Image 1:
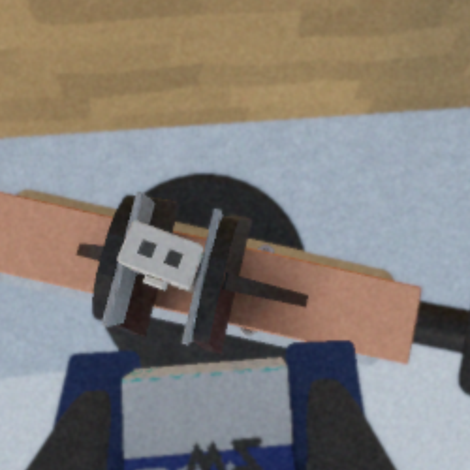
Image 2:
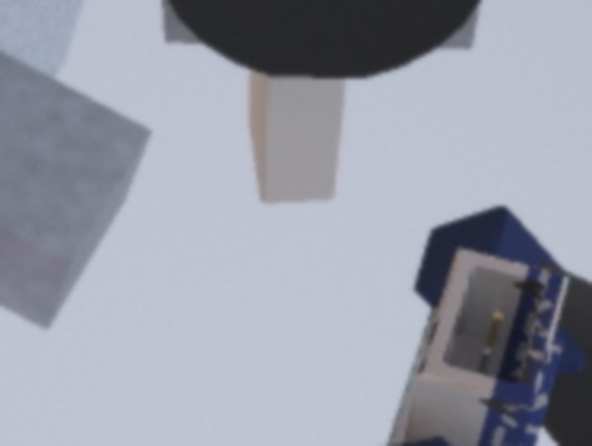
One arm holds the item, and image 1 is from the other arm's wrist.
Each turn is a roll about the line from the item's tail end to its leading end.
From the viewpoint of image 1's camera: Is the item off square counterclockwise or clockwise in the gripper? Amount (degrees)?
7.4° clockwise

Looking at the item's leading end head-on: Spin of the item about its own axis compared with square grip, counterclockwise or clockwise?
clockwise

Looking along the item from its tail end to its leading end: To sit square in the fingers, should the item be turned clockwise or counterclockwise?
clockwise
